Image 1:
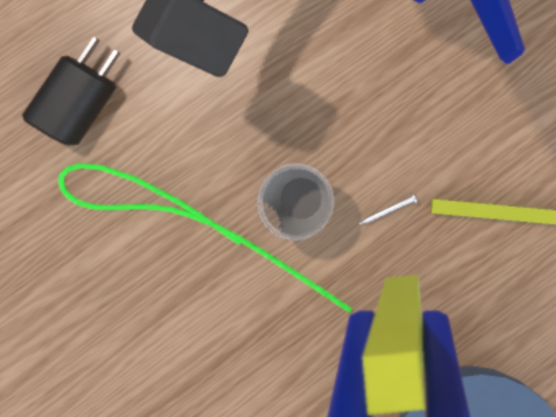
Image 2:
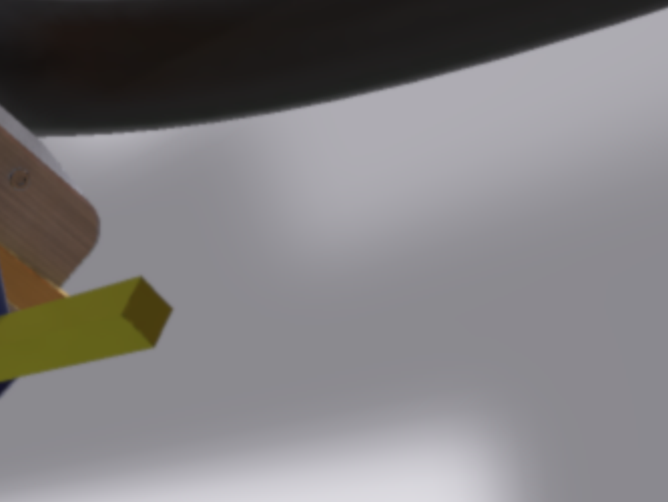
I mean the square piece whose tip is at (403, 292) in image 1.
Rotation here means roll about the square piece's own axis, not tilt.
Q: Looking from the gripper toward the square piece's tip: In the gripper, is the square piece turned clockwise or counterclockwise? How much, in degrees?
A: Counterclockwise, 6°
